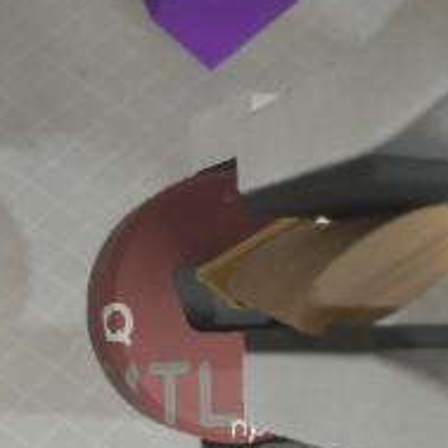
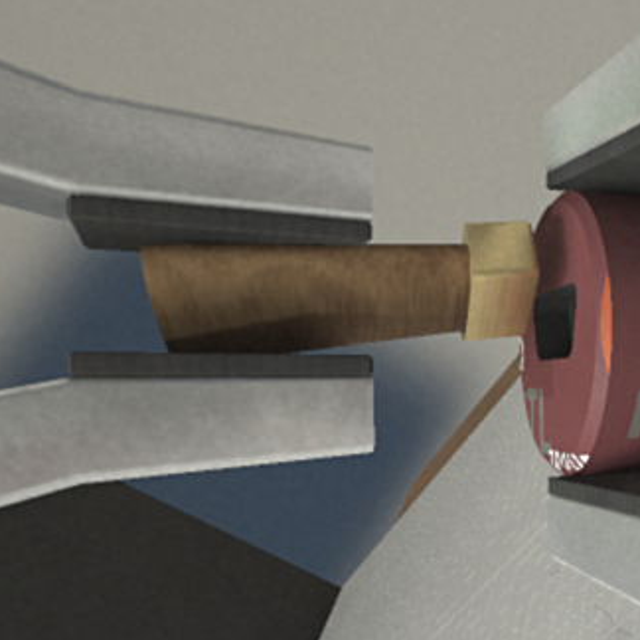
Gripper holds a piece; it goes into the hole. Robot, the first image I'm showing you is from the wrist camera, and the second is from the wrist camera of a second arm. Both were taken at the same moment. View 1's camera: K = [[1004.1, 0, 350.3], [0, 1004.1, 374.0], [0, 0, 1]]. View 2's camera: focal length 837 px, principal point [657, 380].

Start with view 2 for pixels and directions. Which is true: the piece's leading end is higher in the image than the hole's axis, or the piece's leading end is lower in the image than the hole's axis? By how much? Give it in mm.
higher, 6 mm
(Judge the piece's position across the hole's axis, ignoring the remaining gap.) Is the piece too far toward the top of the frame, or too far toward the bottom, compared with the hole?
Too far toward the top
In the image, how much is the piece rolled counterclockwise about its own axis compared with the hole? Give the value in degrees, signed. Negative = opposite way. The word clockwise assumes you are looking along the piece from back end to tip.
31
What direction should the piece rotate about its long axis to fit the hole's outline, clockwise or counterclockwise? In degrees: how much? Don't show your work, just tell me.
clockwise, 31°
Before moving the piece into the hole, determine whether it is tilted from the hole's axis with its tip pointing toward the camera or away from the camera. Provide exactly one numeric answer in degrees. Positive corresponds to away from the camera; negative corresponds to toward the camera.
-1
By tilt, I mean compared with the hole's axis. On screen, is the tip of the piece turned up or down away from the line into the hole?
up
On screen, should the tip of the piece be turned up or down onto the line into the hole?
down
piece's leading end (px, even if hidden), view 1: [262, 260]
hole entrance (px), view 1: [246, 298]
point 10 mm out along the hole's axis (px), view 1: [267, 294]
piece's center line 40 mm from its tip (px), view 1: [366, 268]
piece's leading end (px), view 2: [526, 285]
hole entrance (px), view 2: [553, 324]
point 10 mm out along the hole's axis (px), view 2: [486, 323]
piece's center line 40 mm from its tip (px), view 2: [219, 305]
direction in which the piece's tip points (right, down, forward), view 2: [0.92, -0.11, 0.37]
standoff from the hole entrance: 4 mm
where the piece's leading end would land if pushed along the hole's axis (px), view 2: [555, 287]
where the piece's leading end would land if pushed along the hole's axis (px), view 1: [253, 262]
